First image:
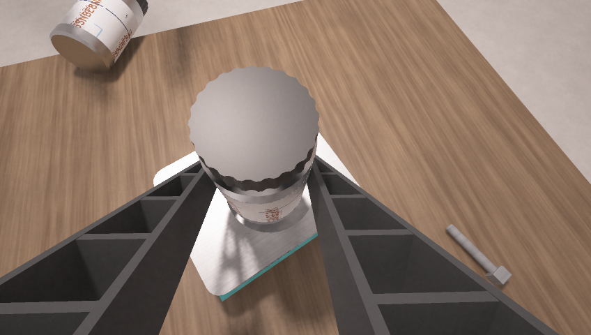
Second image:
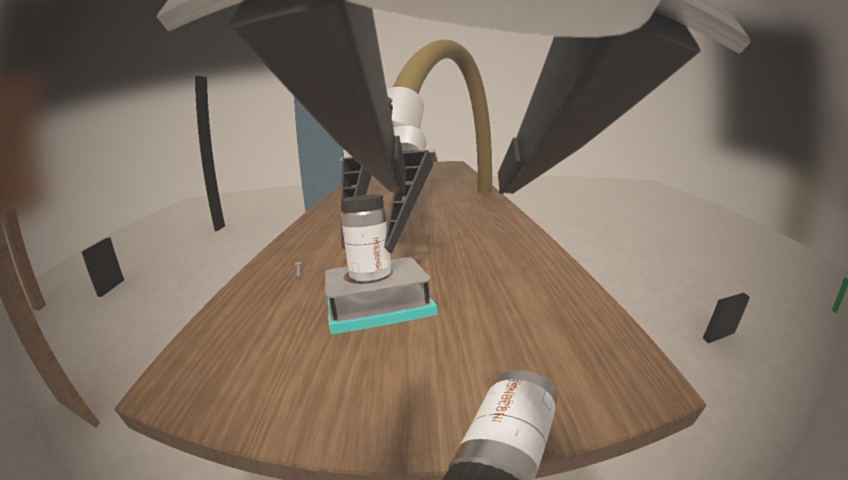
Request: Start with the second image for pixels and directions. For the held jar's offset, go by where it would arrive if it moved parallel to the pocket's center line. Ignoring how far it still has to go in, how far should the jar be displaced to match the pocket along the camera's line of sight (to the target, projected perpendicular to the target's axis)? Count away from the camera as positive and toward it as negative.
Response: +1.5 mm

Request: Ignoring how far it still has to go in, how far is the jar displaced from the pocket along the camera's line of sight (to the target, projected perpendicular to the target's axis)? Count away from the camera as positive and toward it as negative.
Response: -1.5 mm

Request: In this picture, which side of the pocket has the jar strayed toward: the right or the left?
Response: It has strayed toward the right.

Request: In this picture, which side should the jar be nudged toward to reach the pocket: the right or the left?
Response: It should be nudged toward the left.
